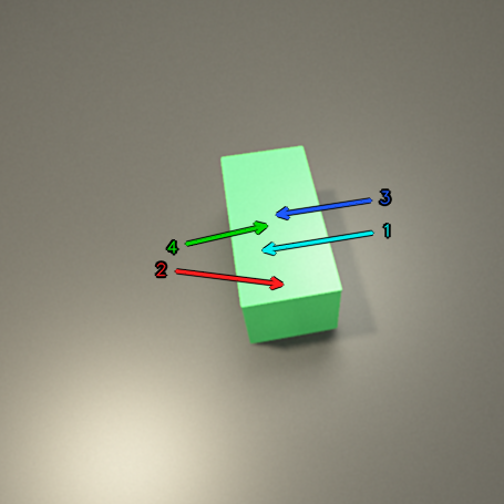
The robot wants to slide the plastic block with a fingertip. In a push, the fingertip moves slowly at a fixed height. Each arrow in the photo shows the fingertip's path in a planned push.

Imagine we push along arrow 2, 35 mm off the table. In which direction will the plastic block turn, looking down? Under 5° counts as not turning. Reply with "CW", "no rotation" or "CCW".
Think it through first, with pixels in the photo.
The push goes from (177, 271) to (281, 284).
In the photo, it goes mostly right.
The center of mass is at (277, 240). Projected to the push's height, it's at (276, 232).
The push's line passes below the center of mass.
Pushing right, below the center of mass, turns it counterclockwise.
Answer: CCW
